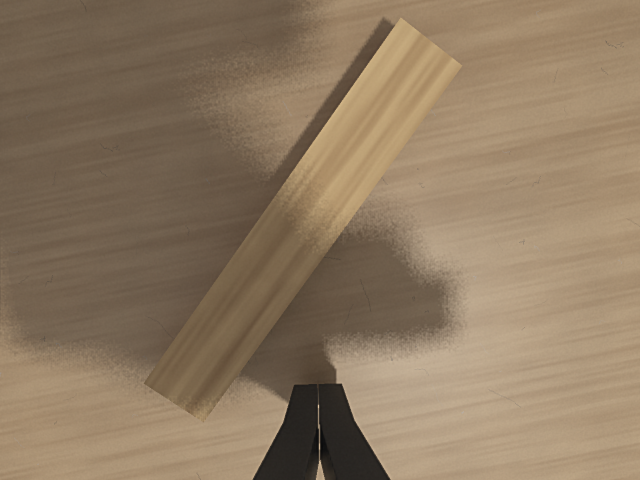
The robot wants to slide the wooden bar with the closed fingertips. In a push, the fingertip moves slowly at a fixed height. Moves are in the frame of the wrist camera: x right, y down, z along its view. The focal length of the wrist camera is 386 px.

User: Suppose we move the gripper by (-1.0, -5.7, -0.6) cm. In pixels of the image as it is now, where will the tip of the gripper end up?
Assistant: (287, 237)

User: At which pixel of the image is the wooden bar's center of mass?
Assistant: (297, 228)

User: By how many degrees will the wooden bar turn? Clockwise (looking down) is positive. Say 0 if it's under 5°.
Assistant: 18

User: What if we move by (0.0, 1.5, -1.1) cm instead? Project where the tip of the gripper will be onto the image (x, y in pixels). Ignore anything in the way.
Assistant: (318, 464)
